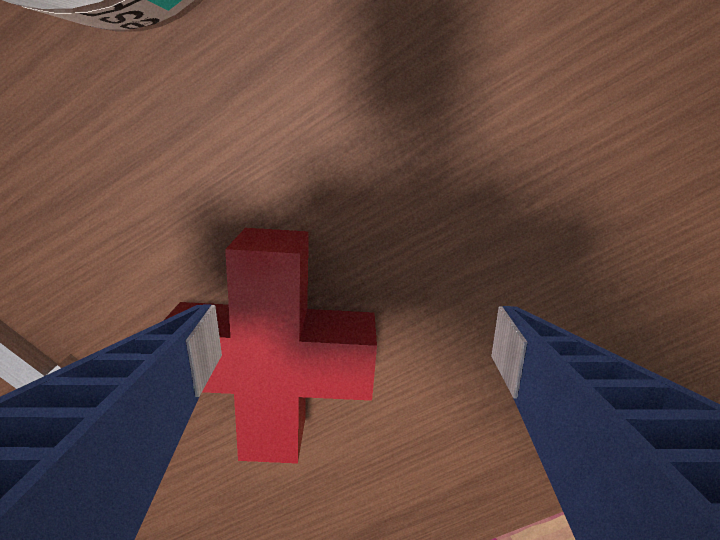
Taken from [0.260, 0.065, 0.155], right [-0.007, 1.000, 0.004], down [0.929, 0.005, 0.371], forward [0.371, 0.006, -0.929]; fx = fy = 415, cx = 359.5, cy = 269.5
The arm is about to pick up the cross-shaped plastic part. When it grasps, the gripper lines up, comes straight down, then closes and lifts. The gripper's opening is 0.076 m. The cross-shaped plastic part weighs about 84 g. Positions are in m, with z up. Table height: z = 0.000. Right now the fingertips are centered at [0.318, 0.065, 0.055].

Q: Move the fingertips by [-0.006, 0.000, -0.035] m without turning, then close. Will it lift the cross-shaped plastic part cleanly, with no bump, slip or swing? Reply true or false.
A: false

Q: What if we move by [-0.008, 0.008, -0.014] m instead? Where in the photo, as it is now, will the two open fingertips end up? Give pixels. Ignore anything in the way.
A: [257, 283] and [511, 284]

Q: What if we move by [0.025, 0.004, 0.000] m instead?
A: [242, 404] and [497, 404]

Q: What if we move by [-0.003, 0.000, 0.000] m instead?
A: [217, 322] and [495, 323]
